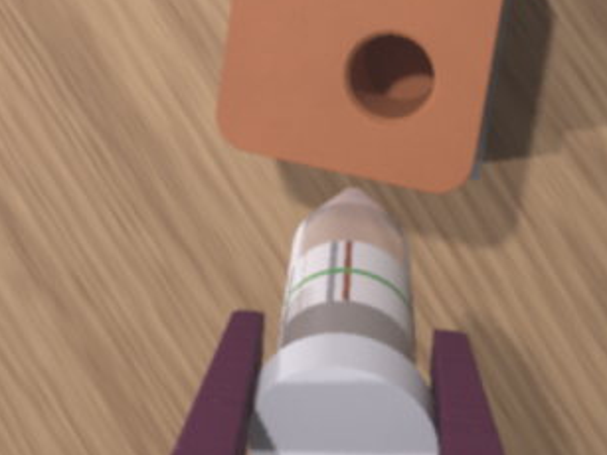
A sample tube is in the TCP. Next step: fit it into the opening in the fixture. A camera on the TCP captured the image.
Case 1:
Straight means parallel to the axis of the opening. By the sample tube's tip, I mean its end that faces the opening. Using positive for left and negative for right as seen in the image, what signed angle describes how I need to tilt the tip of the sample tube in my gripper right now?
-7°

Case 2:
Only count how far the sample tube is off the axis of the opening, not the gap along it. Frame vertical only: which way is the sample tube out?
Toward the bottom

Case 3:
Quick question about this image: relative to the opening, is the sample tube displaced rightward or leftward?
It's displaced leftward.

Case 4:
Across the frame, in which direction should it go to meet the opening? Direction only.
right

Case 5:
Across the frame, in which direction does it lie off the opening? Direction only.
left

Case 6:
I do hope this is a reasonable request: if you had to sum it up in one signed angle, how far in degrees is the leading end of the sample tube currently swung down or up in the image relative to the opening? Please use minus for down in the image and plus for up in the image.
+13°
